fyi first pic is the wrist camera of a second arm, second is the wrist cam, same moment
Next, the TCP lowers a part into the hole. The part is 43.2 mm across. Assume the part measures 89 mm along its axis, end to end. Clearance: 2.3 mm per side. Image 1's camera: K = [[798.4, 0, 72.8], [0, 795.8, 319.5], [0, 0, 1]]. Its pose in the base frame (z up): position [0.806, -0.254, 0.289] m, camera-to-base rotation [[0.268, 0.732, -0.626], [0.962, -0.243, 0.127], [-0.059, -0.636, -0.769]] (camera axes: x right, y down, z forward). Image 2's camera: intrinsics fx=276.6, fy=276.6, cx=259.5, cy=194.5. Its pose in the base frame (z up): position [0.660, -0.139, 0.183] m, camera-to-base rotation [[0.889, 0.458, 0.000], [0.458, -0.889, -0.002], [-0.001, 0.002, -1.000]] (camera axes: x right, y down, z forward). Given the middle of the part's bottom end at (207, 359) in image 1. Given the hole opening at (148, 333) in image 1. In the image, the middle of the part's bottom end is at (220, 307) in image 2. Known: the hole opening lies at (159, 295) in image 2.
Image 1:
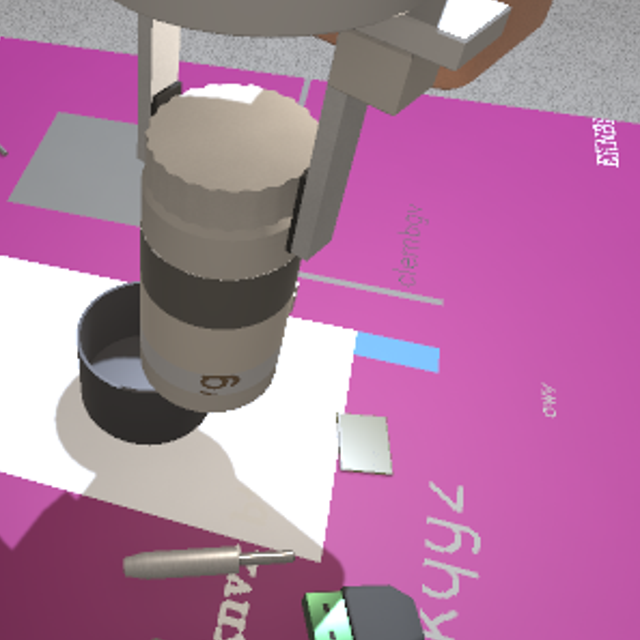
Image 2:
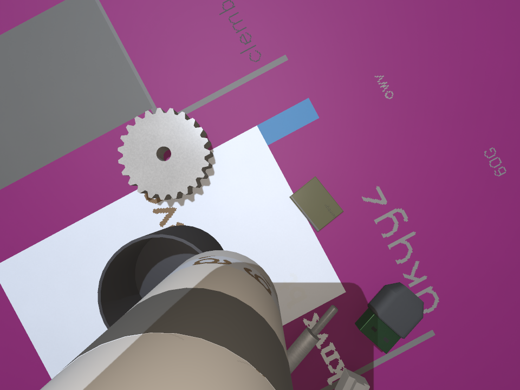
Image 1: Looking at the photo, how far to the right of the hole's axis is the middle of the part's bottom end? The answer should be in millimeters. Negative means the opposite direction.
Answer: +20.2
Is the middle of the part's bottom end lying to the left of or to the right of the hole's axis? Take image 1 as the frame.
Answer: right
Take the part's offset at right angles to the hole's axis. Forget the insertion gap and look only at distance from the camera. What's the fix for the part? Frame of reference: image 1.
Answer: Move it away from the camera.
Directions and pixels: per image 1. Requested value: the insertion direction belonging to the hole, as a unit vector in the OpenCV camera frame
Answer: [0.06, 0.64, 0.77]
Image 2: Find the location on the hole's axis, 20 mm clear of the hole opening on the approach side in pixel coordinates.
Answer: (137, 317)
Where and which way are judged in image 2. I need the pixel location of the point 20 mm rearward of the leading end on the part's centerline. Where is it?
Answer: (210, 334)
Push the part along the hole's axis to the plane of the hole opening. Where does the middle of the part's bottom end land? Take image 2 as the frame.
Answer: (224, 296)
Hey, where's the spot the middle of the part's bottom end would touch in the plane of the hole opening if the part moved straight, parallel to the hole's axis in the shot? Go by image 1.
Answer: (205, 378)
